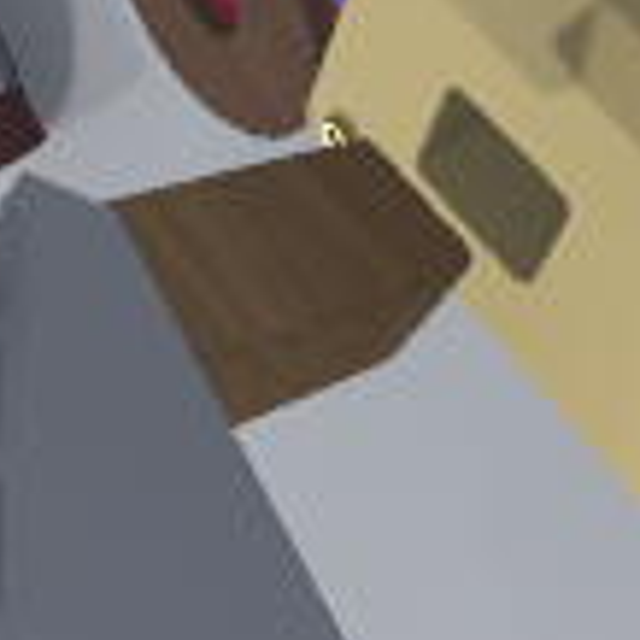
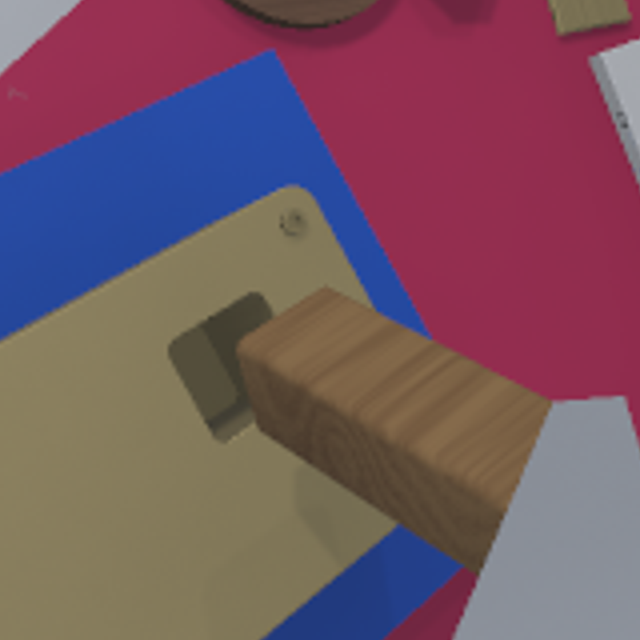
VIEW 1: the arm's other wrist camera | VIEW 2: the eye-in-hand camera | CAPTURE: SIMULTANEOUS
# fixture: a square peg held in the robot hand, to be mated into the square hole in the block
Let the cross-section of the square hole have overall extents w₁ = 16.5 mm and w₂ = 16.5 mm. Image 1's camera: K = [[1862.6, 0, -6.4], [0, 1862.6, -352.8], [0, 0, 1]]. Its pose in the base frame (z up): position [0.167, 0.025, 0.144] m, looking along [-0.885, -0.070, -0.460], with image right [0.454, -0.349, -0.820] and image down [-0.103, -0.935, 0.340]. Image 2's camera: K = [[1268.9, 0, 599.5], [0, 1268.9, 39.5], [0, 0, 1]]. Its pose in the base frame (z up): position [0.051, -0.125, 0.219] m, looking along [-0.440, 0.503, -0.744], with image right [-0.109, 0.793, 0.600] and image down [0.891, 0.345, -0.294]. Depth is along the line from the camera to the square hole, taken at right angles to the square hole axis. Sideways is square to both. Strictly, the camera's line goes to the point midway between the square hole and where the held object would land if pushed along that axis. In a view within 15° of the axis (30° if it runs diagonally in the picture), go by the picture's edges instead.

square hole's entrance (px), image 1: (488, 186)
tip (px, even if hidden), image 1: (377, 247)
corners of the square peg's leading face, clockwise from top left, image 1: (368, 142), (470, 254), (386, 353), (290, 240)
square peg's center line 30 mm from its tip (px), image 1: (199, 307)
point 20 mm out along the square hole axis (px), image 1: (344, 284)
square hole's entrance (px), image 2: (240, 365)
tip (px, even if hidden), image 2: (291, 356)
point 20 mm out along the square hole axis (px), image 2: (298, 350)
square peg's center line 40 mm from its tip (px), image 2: (494, 475)
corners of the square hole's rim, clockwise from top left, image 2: (164, 346), (259, 287), (312, 383), (220, 447)
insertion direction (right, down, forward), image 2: [-0.60, 0.29, 0.74]
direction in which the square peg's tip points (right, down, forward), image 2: [-0.75, -0.19, 0.63]
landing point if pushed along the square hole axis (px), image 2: (248, 367)
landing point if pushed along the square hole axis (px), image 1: (485, 174)
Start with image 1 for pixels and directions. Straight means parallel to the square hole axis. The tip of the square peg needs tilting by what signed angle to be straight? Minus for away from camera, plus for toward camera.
+29.5°
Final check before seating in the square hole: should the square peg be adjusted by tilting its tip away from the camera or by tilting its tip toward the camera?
It should be adjusted by tilting its tip 29.5° toward the camera.
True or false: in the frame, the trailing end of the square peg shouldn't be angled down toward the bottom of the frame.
False
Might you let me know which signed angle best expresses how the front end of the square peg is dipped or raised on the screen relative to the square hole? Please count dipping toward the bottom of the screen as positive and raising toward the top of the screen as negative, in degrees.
+7.5°
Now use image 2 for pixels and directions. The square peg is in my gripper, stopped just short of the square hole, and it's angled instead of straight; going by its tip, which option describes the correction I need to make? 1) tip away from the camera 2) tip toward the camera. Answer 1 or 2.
1
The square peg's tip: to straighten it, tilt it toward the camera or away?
Away, by 10.0°.
